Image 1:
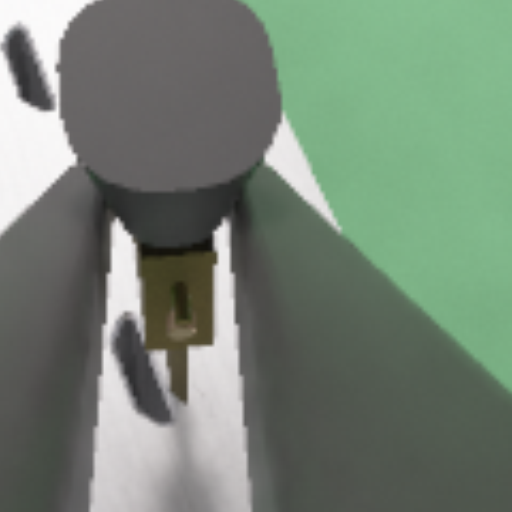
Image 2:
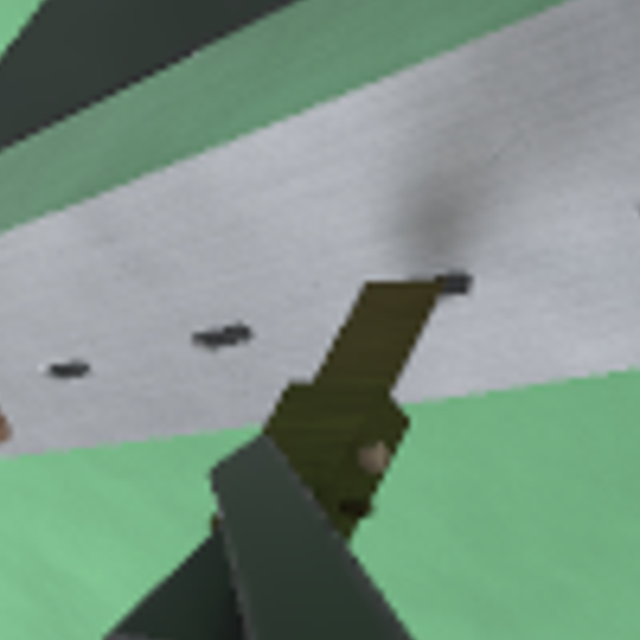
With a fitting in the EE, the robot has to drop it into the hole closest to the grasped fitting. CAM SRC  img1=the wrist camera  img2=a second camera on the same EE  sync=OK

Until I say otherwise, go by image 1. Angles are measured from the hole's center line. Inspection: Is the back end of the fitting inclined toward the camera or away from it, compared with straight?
The back end is inclined 3.6° toward the camera.

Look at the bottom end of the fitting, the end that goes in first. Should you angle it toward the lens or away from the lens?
toward

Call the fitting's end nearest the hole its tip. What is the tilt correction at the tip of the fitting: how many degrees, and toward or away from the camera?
3.6° toward the camera

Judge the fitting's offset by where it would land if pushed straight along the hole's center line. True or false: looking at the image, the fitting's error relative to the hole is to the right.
True

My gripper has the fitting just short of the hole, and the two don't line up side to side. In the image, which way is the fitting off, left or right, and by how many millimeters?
Right, 3 mm

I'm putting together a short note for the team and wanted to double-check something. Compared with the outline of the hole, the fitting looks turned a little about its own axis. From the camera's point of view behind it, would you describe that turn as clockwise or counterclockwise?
Clockwise
